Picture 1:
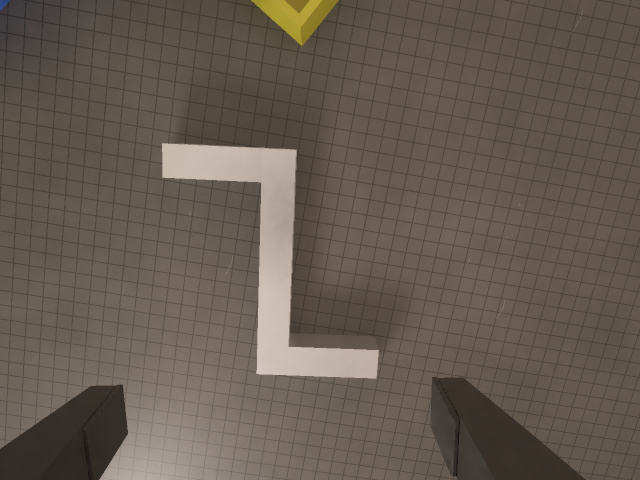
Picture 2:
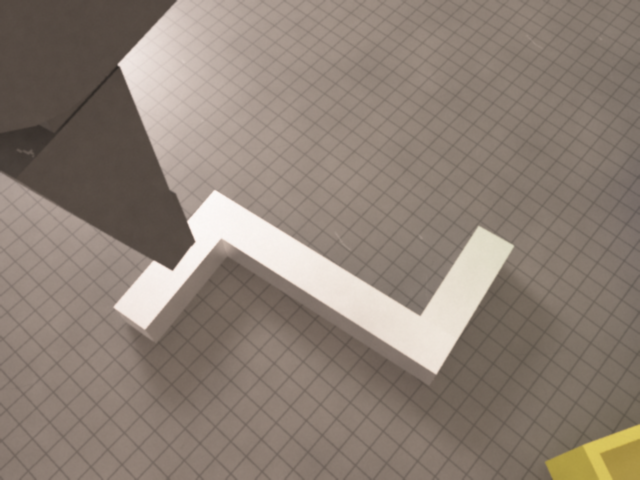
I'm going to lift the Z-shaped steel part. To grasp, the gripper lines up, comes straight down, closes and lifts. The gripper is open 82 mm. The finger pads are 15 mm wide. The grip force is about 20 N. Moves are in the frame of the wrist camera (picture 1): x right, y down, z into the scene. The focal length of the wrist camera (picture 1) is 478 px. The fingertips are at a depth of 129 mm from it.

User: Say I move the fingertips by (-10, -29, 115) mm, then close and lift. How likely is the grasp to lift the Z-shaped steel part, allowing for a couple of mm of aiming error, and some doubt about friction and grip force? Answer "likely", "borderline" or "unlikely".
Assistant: unlikely

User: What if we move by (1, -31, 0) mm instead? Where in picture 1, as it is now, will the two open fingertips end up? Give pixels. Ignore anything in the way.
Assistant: (129, 293) and (434, 287)

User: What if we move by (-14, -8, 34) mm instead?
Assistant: (126, 348) and (367, 343)
